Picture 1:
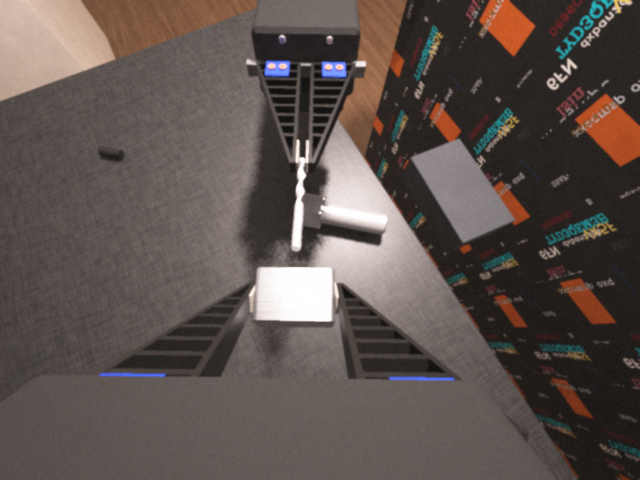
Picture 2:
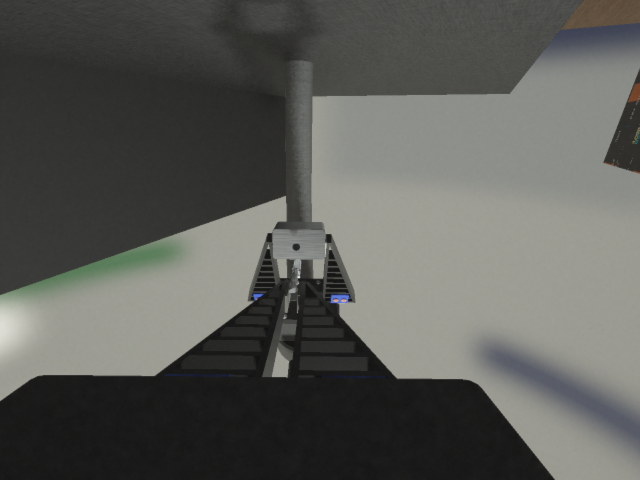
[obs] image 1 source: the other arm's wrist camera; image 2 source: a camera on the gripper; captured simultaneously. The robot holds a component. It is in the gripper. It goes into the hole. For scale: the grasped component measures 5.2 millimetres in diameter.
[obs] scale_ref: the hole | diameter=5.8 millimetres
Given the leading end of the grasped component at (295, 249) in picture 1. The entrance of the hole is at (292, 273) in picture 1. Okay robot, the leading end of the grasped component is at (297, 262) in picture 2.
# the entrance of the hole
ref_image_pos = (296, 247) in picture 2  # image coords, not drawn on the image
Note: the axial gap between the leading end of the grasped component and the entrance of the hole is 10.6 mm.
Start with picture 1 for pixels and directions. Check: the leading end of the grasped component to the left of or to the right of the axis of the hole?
right

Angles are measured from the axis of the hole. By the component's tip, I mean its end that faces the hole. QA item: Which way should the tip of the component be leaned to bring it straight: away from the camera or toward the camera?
The tip should be leaned 8° away from the camera.

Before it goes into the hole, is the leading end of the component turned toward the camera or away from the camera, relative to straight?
toward

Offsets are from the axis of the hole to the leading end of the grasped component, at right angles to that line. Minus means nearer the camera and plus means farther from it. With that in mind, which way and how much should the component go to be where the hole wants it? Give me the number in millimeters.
+8.3 mm

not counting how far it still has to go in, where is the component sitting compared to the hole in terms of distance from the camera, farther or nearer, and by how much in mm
nearer, 8.3 mm

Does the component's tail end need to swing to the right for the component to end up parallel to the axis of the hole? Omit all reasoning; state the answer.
no
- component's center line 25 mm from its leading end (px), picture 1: (298, 211)
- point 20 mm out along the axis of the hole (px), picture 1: (294, 239)
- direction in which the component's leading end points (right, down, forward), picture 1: [-0.03, 0.85, -0.53]
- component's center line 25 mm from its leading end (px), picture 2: (296, 270)
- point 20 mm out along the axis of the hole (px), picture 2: (294, 255)
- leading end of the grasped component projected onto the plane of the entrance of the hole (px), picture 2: (298, 257)
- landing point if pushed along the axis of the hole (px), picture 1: (295, 268)
